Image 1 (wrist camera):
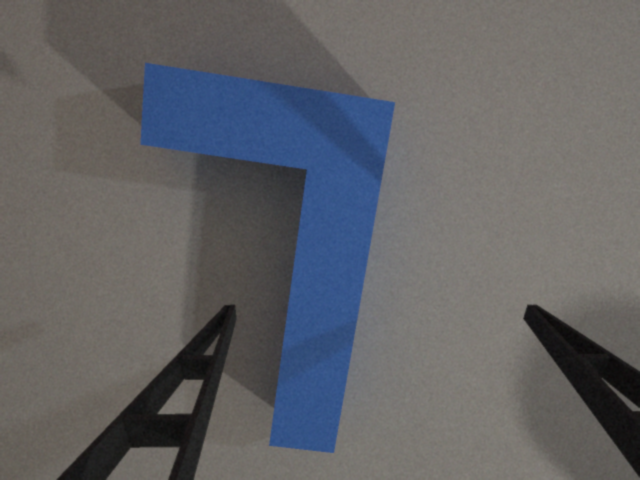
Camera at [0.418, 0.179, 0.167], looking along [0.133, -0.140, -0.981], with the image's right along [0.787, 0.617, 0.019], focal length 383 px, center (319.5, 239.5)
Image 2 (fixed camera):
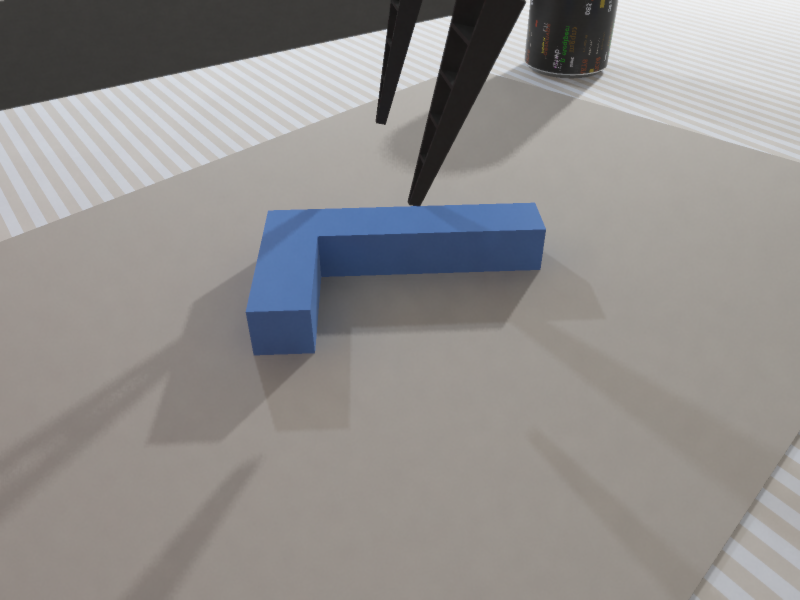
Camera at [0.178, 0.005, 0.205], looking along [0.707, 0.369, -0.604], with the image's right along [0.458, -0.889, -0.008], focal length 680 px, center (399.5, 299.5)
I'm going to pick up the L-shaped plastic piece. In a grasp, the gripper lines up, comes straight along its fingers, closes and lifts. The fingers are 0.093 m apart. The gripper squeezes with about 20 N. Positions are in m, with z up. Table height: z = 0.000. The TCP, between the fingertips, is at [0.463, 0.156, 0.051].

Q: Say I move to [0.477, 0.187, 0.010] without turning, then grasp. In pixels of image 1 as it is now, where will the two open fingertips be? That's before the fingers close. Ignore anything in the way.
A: [325, 238] and [545, 238]

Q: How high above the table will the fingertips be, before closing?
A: 0.010 m

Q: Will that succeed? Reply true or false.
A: false

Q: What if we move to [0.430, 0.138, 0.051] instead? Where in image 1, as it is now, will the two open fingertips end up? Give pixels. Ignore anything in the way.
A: [115, 295] and [410, 295]

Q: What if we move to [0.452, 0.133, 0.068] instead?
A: [141, 372] and [471, 371]
